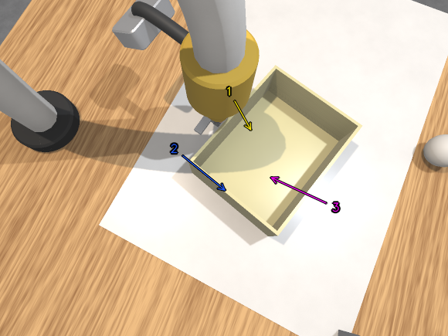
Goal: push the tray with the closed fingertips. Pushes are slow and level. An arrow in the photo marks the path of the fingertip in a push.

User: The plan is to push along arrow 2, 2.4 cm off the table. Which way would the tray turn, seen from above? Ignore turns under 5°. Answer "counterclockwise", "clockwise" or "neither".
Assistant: counterclockwise
